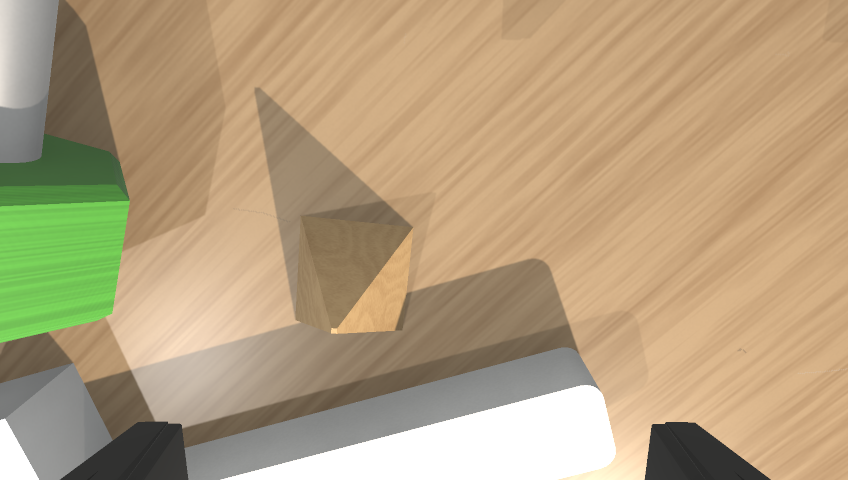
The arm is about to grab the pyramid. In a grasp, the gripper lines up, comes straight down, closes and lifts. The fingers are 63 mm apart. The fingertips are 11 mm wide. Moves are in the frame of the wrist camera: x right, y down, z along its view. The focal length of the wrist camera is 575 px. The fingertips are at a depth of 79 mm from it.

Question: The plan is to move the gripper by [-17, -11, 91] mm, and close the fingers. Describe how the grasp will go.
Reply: It's held firmly, and lifts cleanly.

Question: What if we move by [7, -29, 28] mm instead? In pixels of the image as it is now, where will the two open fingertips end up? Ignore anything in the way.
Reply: [287, 246] and [624, 247]

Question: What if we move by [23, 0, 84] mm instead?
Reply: [392, 344] and [613, 345]

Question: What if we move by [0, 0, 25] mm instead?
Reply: [244, 404] and [592, 404]

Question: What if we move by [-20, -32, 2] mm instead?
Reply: [46, 226] and [497, 228]

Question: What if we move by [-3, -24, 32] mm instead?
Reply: [240, 268] and [567, 269]

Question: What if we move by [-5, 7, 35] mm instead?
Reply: [233, 427] and [550, 427]

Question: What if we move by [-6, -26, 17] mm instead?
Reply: [191, 261] and [570, 262]
